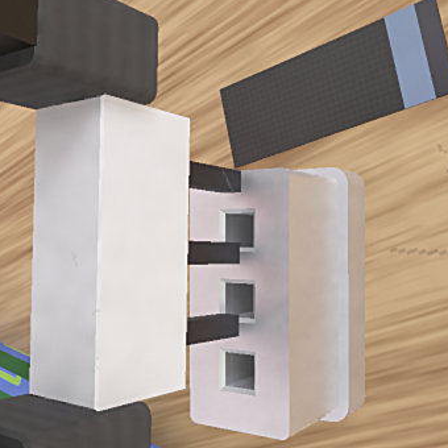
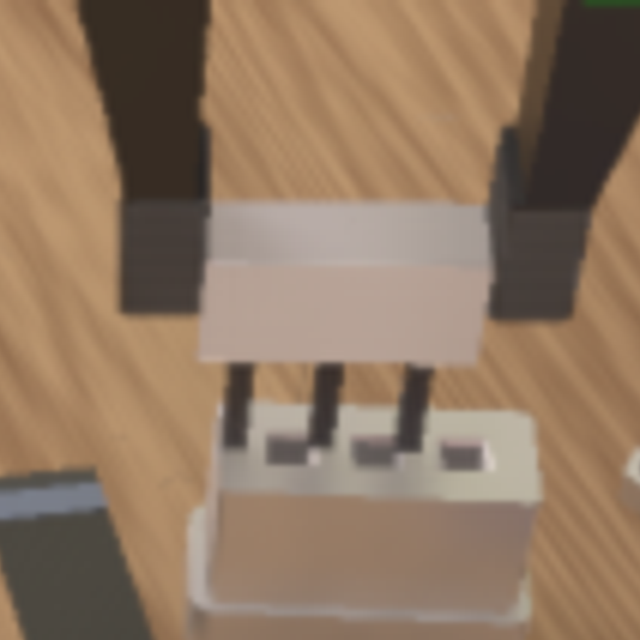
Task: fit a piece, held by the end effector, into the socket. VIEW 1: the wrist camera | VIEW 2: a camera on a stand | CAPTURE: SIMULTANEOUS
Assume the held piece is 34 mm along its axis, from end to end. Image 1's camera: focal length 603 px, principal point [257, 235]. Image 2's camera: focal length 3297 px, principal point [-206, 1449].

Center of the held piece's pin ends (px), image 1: [231, 253]
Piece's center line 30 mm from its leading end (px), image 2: [344, 257]
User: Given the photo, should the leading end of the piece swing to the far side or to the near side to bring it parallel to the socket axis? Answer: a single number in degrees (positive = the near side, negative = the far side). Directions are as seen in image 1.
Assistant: -3
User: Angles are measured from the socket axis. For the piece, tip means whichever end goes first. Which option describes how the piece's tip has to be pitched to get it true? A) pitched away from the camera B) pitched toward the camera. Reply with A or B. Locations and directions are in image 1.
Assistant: A
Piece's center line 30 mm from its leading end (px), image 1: [89, 251]
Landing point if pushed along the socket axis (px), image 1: [235, 253]
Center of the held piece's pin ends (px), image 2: [320, 442]
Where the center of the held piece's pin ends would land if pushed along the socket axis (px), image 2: [319, 450]
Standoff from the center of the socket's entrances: 1.3 mm
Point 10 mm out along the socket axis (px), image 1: [201, 306]
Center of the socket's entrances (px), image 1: [237, 300]
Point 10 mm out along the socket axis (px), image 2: [388, 390]
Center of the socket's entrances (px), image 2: [377, 451]
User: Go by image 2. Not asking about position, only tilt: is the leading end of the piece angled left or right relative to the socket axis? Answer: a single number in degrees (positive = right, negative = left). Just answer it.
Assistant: 1
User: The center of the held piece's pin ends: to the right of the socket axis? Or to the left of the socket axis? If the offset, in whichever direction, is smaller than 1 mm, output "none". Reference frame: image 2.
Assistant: Left
